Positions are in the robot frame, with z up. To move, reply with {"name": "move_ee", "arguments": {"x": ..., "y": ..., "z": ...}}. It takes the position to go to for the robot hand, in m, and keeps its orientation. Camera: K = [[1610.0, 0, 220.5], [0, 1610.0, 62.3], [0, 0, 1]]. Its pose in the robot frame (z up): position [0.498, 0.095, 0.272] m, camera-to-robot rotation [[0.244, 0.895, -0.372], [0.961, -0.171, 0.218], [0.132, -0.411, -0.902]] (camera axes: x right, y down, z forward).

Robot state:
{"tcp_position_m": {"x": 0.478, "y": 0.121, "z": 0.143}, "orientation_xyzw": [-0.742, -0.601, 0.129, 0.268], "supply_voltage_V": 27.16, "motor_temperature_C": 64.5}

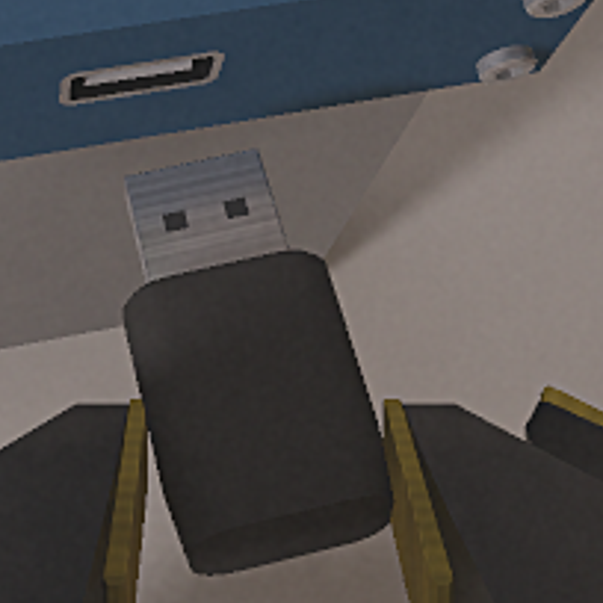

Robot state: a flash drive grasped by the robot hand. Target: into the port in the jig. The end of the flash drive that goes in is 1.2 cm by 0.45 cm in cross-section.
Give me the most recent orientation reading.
[-0.742, -0.601, 0.129, 0.268]

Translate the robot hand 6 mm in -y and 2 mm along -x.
{"name": "move_ee", "arguments": {"x": 0.476, "y": 0.115, "z": 0.143}}

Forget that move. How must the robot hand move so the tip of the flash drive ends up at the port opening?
{"name": "move_ee", "arguments": {"x": 0.470, "y": 0.118, "z": 0.146}}
